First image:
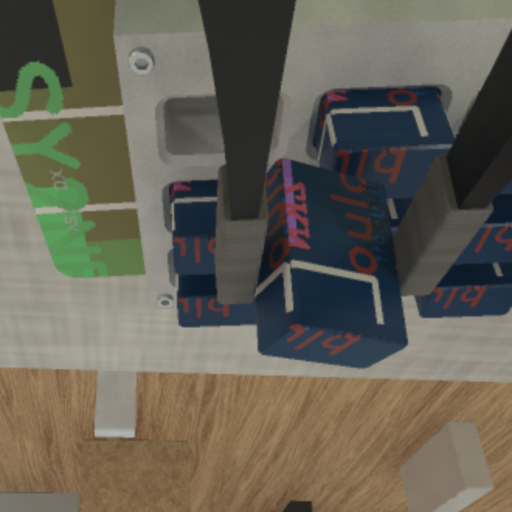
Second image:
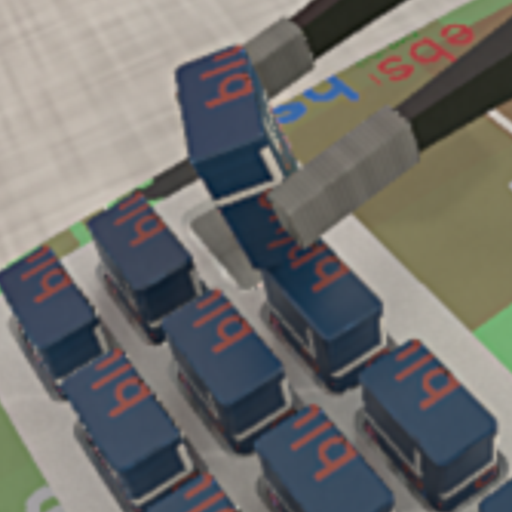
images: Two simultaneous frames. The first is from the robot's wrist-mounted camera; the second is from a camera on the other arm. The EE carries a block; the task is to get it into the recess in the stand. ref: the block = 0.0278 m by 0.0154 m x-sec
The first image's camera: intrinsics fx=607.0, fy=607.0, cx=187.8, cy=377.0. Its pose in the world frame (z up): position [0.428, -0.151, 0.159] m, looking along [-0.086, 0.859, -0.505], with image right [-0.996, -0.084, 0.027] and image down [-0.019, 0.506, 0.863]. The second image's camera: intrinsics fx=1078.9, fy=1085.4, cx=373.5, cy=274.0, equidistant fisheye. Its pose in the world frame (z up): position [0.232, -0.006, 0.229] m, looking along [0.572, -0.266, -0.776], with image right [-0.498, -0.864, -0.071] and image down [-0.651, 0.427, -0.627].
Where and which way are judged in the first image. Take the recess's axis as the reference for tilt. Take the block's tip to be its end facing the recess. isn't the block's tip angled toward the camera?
yes
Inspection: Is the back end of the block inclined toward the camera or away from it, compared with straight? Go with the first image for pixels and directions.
The back end is inclined 10° away from the camera.
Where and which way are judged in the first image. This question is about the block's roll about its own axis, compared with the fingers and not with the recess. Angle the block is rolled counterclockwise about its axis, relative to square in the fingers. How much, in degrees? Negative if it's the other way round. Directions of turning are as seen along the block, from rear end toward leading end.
-23
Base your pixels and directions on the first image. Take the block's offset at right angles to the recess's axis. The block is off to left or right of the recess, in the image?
Right
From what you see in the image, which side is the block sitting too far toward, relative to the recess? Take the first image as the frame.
The right
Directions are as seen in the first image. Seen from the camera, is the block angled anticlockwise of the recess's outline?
No
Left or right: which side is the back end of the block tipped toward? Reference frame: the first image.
Left
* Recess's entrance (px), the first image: [223, 131]
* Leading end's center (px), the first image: [316, 190]
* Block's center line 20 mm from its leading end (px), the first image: [324, 268]
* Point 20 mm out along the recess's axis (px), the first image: [228, 188]
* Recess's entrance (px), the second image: [241, 235]
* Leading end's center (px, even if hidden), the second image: [275, 213]
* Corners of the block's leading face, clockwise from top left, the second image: [236, 180], [294, 160], [318, 249], [256, 271]
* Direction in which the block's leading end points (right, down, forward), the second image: [0.23, 0.53, 0.82]
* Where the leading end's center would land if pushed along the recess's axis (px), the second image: [289, 280]
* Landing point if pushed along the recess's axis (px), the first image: [303, 123]
